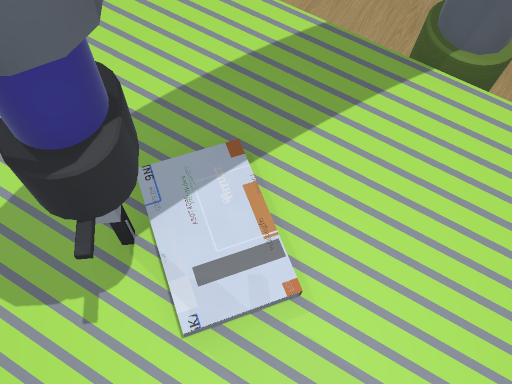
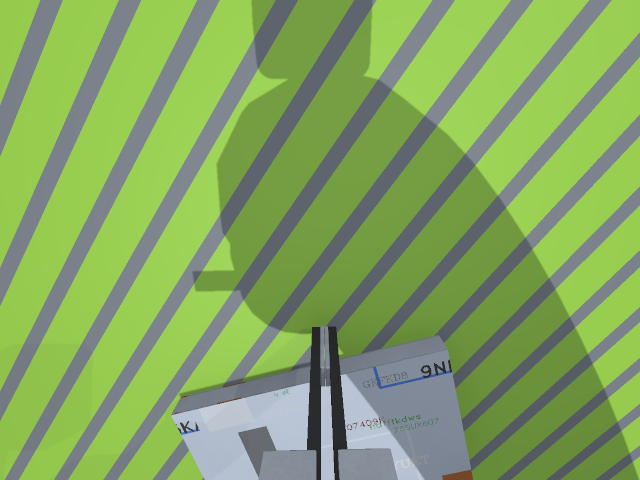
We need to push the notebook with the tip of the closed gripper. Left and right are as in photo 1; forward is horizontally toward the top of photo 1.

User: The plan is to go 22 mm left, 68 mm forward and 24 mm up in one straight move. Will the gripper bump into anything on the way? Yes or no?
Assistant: No
